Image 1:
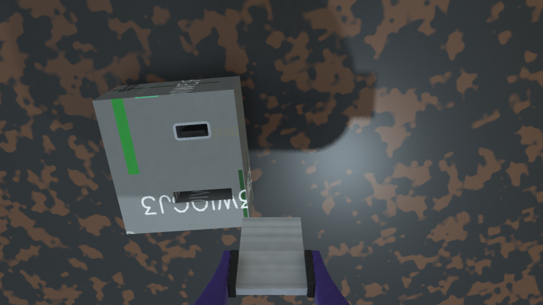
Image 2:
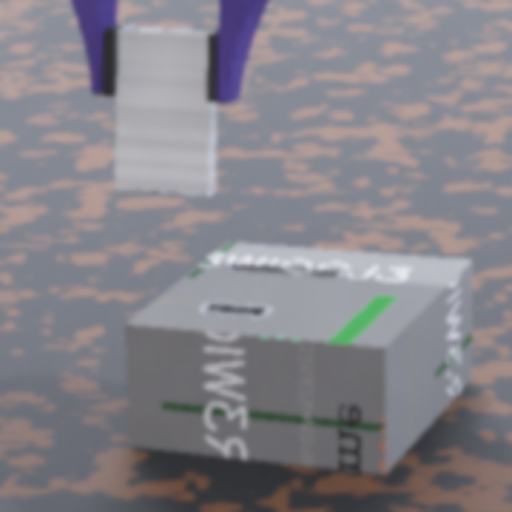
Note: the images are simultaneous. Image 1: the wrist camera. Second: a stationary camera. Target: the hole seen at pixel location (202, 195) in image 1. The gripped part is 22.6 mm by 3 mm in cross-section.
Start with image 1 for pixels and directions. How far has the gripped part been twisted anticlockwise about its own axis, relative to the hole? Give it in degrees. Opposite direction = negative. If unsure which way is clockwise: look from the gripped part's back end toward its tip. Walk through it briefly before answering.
Across its tip, its midline runs from (242, 220) to (300, 220)
Matched to the hole, that would run from (242, 221) to (300, 218)
So it's rolled about 5° clockwise
Answer: -5

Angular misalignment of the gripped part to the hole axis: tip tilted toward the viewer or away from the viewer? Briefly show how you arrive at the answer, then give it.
If it were straight, the gripped part would be seen about 32° from end-on
It's seen about 40° from end-on
Its back end leans 40 - 32 = 8° away from the viewer, so its tip points toward the viewer
Answer: toward

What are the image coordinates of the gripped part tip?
(271, 220)

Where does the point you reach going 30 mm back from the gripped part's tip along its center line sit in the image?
(271, 279)

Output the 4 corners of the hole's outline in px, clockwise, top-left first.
(172, 192), (231, 188), (232, 199), (175, 203)

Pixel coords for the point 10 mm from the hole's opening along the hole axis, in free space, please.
(198, 207)

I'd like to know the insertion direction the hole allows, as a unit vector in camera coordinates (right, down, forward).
[0.01, -0.37, 0.93]

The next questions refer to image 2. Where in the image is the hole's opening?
(282, 269)

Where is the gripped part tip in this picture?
(164, 191)

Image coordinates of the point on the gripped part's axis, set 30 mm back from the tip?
(167, 54)

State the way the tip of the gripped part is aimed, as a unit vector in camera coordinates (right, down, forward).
[0.01, 0.97, 0.23]

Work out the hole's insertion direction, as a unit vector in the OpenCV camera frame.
[0.08, 0.94, 0.34]

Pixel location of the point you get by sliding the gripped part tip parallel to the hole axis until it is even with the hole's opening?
(165, 252)

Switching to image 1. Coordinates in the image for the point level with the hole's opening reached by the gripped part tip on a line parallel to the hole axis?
(271, 202)

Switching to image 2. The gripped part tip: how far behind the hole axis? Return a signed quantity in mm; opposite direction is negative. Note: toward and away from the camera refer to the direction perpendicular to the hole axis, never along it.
15.3

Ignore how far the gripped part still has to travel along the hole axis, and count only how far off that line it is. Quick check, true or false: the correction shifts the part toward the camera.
True
